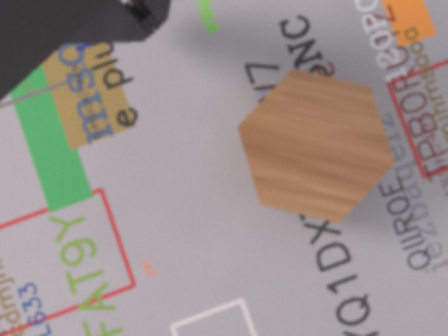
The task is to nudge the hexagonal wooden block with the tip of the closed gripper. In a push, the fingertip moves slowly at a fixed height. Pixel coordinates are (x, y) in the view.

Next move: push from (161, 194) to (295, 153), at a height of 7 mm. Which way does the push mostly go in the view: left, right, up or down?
right

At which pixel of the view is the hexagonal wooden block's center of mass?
(315, 146)

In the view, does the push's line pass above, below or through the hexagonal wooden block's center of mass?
Through it

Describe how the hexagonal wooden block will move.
It slides along with almost no turn.
